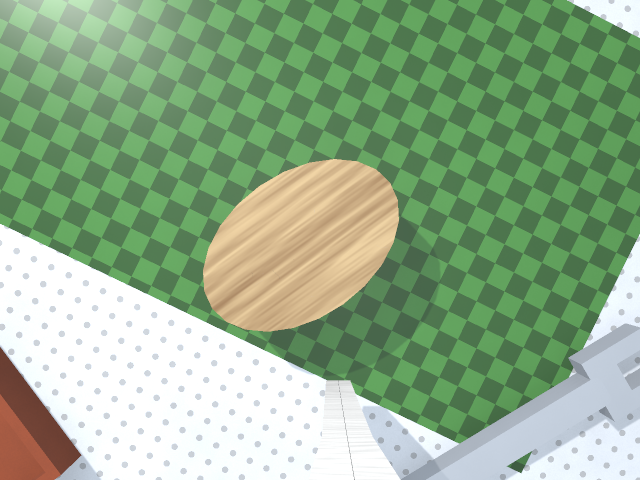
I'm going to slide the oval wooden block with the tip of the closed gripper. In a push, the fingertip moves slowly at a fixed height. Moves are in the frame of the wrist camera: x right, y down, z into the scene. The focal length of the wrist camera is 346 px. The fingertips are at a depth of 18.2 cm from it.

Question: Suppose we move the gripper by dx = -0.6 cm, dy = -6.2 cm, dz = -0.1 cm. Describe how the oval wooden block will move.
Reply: It slides, and turns counterclockwise by about 5° (seen from above).
